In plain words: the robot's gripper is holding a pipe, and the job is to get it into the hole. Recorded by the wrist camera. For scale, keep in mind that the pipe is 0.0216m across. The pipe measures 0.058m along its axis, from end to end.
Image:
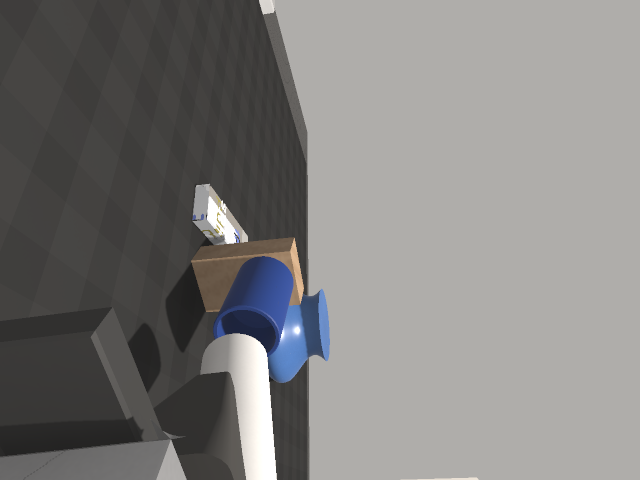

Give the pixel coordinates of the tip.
[235, 361]

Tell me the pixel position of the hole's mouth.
[246, 334]

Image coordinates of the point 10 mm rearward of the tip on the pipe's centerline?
[234, 380]

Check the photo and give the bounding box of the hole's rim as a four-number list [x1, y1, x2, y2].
[217, 309, 275, 358]

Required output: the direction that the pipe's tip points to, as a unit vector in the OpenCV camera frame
[-0.15, -0.37, 0.92]

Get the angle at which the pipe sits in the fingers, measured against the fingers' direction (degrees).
9.3

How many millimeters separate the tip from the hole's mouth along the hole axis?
20.8 mm

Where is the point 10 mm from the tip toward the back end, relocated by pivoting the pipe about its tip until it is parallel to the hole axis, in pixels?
[227, 382]

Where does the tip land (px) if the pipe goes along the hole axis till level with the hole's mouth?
[248, 324]

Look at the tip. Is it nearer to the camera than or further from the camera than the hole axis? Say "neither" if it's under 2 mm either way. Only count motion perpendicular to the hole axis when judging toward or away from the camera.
nearer

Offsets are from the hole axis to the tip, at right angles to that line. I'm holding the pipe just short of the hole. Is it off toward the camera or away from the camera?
It's off toward the camera.

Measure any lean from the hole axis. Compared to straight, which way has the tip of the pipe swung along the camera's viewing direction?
Away from the camera

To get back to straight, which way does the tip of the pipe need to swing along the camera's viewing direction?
Toward the camera

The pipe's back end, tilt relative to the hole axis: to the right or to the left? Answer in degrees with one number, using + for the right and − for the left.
11.0
